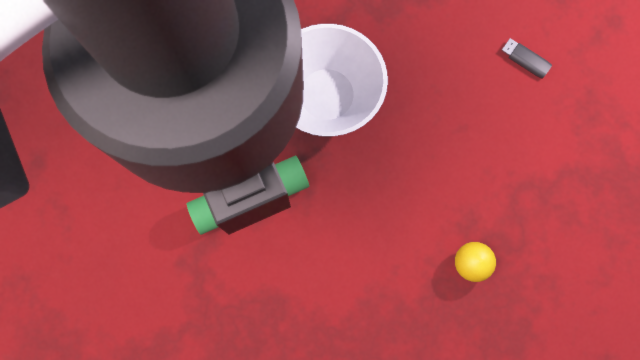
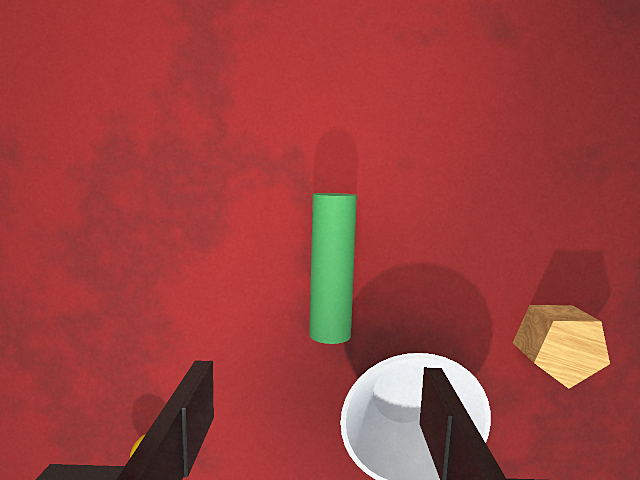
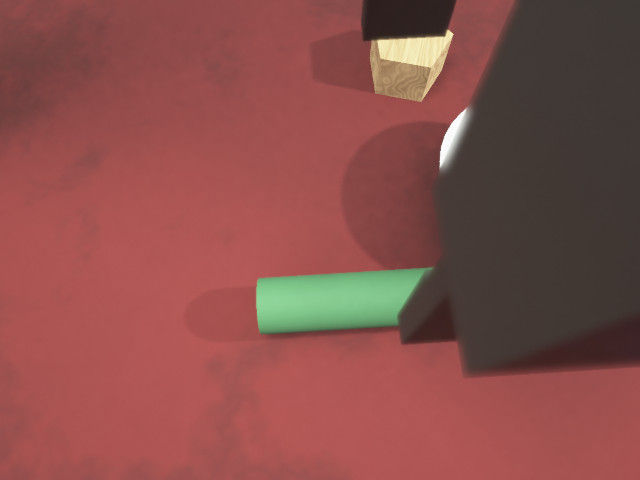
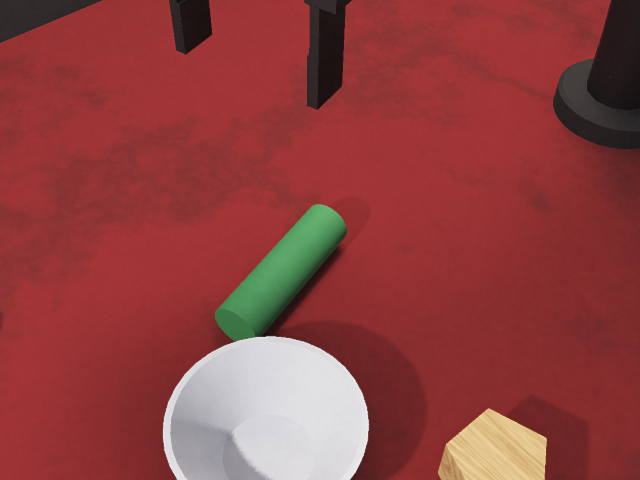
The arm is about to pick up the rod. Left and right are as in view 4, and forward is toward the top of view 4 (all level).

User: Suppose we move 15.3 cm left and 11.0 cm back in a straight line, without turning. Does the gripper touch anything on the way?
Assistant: No
